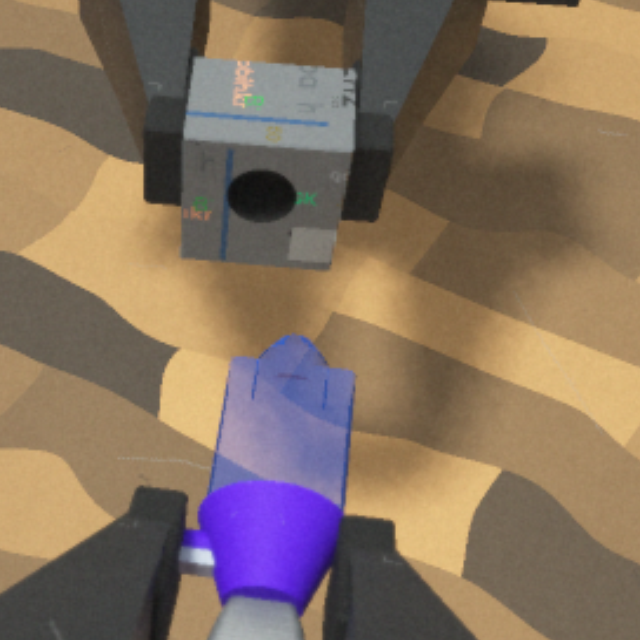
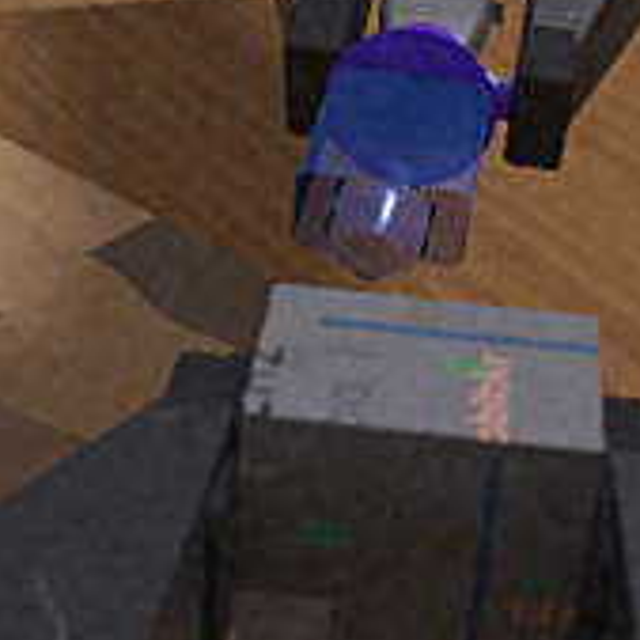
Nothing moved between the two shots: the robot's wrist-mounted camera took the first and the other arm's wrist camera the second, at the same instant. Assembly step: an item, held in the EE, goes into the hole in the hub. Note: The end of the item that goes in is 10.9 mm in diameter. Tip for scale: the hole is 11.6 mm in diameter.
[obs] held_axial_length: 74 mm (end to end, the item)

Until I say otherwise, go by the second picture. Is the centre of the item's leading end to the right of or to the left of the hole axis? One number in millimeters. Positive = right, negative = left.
-7.1

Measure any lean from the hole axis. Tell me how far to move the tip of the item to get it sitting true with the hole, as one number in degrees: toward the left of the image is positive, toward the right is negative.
-3°

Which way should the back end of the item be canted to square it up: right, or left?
It should be canted left.

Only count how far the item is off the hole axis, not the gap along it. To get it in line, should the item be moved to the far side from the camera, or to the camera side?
To the camera side, 2.4 mm.

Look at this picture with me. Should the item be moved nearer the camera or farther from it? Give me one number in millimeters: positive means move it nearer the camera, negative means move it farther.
+2.4 mm

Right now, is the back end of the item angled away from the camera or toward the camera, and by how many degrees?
Toward the camera, 3 degrees
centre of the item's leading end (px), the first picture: [295, 347]
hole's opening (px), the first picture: [261, 196]
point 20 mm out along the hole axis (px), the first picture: [253, 287]
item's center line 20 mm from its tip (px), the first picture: [281, 451]
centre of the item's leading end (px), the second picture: [370, 255]
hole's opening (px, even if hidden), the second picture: [425, 406]
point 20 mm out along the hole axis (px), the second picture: [437, 291]
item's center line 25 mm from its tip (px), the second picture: [401, 140]
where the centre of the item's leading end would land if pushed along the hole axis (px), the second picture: [341, 417]
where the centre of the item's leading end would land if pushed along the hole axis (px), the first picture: [303, 210]
